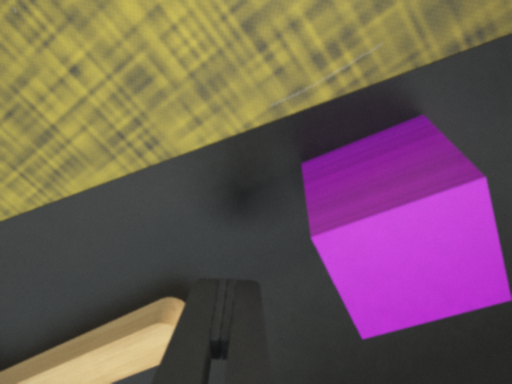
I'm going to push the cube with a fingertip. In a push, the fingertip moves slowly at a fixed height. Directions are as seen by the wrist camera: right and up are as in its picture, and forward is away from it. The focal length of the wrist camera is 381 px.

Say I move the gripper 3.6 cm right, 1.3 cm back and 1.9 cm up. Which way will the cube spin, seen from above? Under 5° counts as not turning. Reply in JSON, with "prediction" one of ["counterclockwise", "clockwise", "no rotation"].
{"prediction": "clockwise"}
